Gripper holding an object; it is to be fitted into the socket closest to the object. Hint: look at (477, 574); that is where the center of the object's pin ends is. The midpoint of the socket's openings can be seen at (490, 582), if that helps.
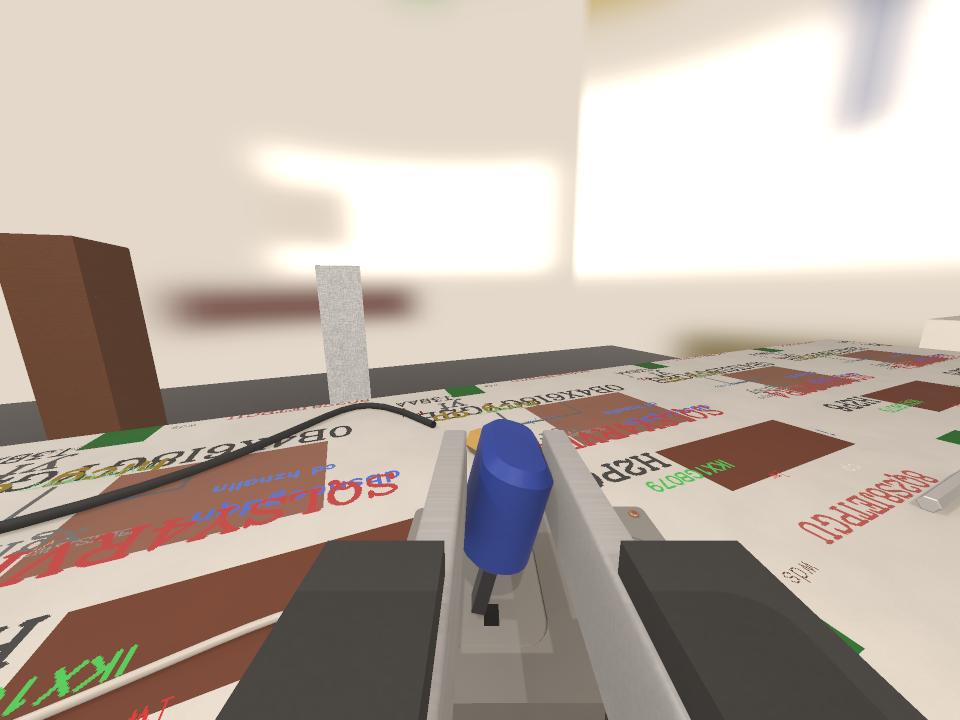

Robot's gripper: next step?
Swing the object's top 15° to the left, pivoting on its bottom. Shift the object 4.1 mm to the right and 2.0 mm toward the viewer. Then slide it straight in.
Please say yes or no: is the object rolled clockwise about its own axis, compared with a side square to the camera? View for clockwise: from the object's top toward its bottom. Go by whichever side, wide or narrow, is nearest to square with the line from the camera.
No
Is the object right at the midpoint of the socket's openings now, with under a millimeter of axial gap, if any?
Yes
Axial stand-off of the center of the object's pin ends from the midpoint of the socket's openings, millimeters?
0.8 mm
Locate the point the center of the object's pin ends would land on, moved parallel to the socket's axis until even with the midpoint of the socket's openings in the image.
(477, 576)
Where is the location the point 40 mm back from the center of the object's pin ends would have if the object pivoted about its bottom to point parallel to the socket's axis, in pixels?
(475, 463)
